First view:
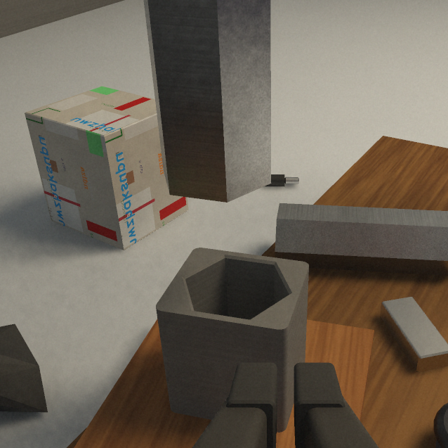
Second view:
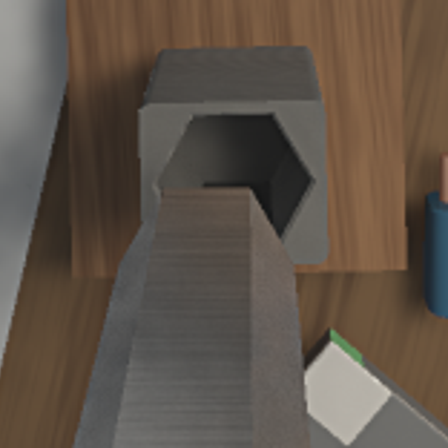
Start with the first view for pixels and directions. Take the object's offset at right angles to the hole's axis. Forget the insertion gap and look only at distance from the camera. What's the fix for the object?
Move it toward the camera.

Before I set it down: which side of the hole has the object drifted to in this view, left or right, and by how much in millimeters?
Left, 5 millimeters

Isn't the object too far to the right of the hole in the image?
No

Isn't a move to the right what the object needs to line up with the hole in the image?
Yes
